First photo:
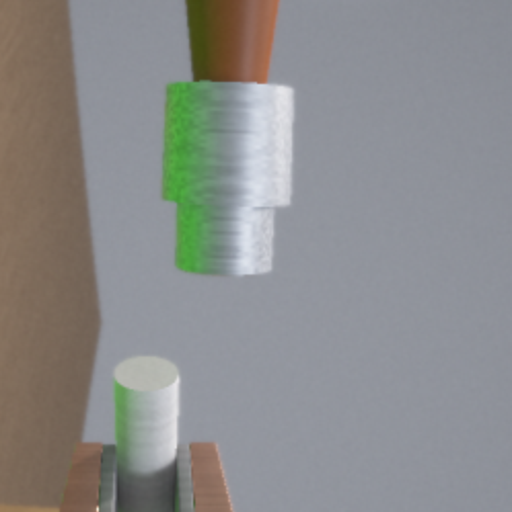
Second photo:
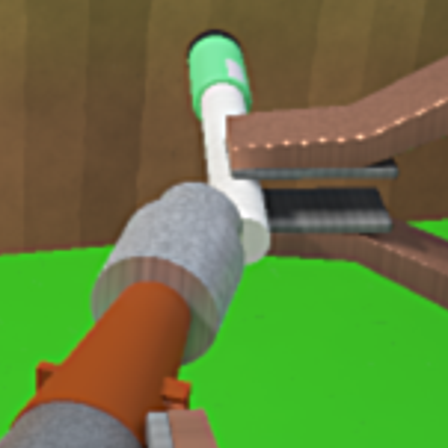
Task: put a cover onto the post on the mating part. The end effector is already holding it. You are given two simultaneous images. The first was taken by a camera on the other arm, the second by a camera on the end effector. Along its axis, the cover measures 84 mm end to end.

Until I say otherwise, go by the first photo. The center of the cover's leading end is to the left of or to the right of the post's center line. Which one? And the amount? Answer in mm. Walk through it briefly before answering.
Leading end at (223, 268), post at (146, 372)
Gap along the axis ≈ 12.6 mm
Pushed straight on, it lands at (218, 344)
Its miss has a component of 71.1 px to the right
Scale that way ≈ 6.93 px/mm
Offset = 71.1 / 6.93 = 10.3 mm
Answer: Right, 10.3 mm
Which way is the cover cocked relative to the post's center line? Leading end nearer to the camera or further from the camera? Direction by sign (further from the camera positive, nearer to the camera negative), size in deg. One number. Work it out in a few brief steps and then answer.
If it were straight, the cover would be seen about 65° from end-on
It's seen about 80° from end-on
Its rear end leans 80 - 65 = 15° further from the camera, so its leading end points nearer to the camera
Answer: -15
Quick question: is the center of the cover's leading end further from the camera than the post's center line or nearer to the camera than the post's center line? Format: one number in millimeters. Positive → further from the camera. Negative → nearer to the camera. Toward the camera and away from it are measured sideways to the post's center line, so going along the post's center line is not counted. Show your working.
The first photo: leading end at (223, 268), post at (146, 372)
The second photo: leading end at (199, 222), post at (242, 241)
Let g be the gap along the axis, d the offset away from the first photo's camera, and s the offset to the right in the first photo
s ≈ 10.3 mm
In the first photo it looks 14.8 mm out along the axis: 0.84 g + 0.54 d - 0.03 s = 14.8
In the second photo it looks -6.1 mm across the axis (right is positive): -0.98 d + 0.21 s = -6.1
Solving: g = 12.6 mm, d = 8.4 mm
Answer: 8.4
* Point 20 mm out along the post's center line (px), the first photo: (147, 241)
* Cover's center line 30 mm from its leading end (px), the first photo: (230, 56)
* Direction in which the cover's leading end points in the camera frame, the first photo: [-0.03, 0.96, 0.29]
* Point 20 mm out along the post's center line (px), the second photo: (252, 309)
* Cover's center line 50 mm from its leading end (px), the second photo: (96, 427)
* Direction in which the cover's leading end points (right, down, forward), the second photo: [0.34, -0.53, 0.78]
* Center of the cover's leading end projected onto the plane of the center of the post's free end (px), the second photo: (196, 184)
